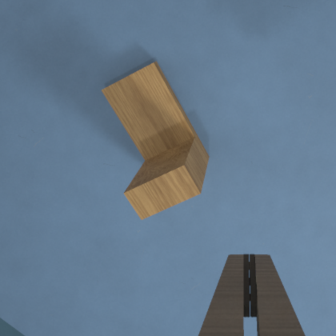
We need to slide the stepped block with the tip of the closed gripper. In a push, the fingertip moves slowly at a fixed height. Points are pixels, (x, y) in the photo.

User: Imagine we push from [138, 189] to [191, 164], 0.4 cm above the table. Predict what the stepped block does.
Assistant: It slides, and turns counterclockwise by about 55° (seen from above).
